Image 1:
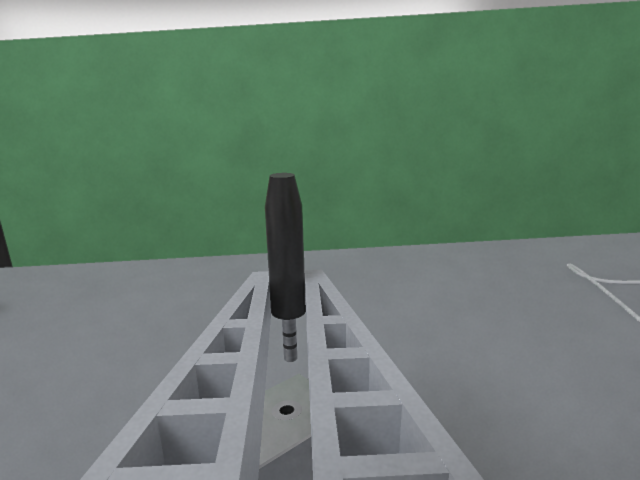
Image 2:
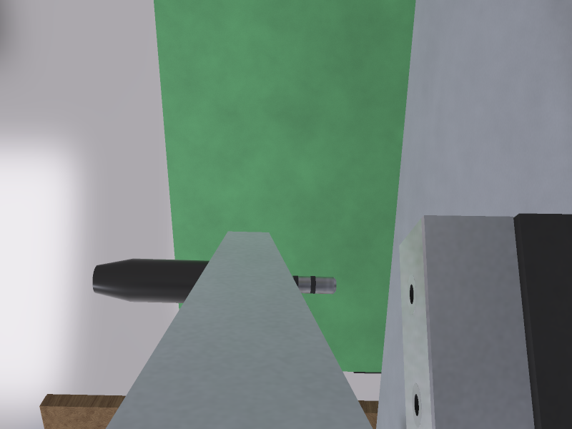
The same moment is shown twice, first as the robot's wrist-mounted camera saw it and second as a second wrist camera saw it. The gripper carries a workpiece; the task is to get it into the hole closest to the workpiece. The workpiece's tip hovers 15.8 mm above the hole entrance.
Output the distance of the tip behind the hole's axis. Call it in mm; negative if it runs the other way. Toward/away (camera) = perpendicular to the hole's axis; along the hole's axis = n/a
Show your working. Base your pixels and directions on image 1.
Image 1: tip at (290, 359), hole at (286, 410)
Image 2: tip at (335, 285), hole at (411, 294)
Let g be the gap along the axis, d the offset away from image 1's camera, and s the offset to the right in image 1
s ≈ 2.2 mm
In image 1 it looks 11.9 mm out along the axis: 0.8 g + 0.6 d - 0.01 s = 11.9
In image 2 it looks 15.1 mm out along the axis: 0.98 g + 0.19 d - 0.09 s = 15.1
Solving: g = 15.9 mm, d = -1.3 mm
Final answer: -1.3

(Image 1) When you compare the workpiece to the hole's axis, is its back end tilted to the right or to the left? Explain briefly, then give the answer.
Tip at (290, 359)
30 mm back along its center line: (285, 250)
If it were straight, that would be at (281, 248)
The difference has a component of 4.1 px to the right
At about 4.24 px/mm, that's 4.1 / 4.24 = 1.0 mm
Its back end leans asin(1.0 / 30) = 2° that way, so its tip points to the left
Final answer: right

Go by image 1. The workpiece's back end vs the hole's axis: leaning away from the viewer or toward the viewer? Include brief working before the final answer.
Tip at (290, 359)
30 mm back along its center line: (285, 250)
If it were straight, that would be at (281, 248)
The difference has a component of 1.9 px toward the viewer
At about 1.28 px/mm, that's 1.9 / 1.28 = 1.5 mm
Its back end leans asin(1.5 / 30) = 3° that way, so its tip points away from the viewer
Final answer: toward
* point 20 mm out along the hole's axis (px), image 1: (280, 343)
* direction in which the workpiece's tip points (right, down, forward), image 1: [0.02, 0.94, 0.33]
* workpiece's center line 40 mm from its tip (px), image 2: (136, 280)
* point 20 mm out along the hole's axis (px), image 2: (314, 292)
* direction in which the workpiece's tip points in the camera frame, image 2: [1.00, 0.03, 0.04]
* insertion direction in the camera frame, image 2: [1.00, 0.01, -0.02]
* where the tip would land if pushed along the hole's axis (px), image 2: (413, 286)
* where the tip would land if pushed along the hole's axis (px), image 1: (295, 411)

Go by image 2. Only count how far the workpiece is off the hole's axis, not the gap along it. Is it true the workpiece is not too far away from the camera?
Yes

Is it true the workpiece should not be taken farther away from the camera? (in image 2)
No

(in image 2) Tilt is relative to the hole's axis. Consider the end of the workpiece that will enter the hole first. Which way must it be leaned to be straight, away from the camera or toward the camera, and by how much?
Toward the camera, 3°
